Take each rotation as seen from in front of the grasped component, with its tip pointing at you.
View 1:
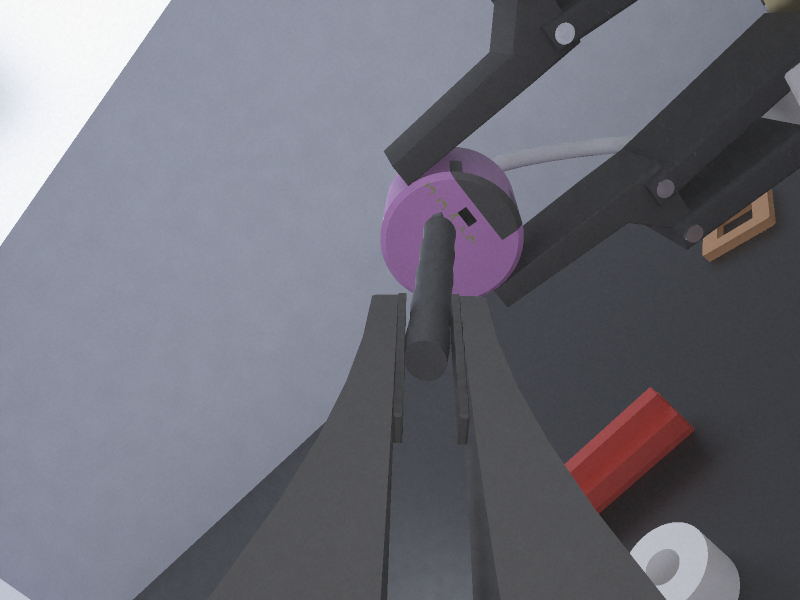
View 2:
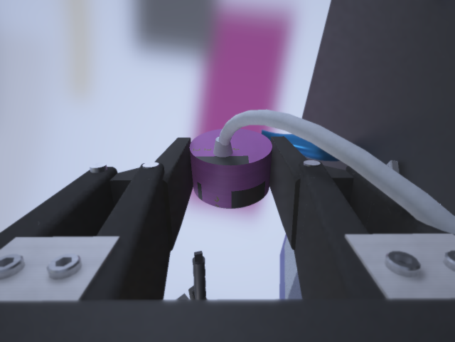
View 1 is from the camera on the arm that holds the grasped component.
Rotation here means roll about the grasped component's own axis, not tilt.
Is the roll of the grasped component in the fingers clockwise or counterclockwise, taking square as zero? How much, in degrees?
23° clockwise
